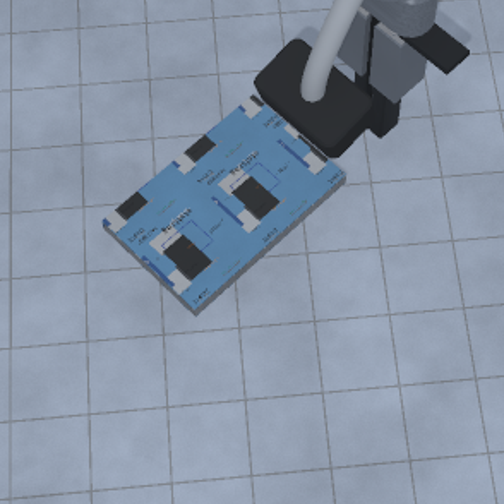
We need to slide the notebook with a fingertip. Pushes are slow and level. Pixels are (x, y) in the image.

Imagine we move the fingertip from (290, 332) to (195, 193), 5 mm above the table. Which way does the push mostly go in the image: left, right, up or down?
up

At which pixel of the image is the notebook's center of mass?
(225, 201)

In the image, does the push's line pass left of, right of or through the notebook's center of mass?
Left of it

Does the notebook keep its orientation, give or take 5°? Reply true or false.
false
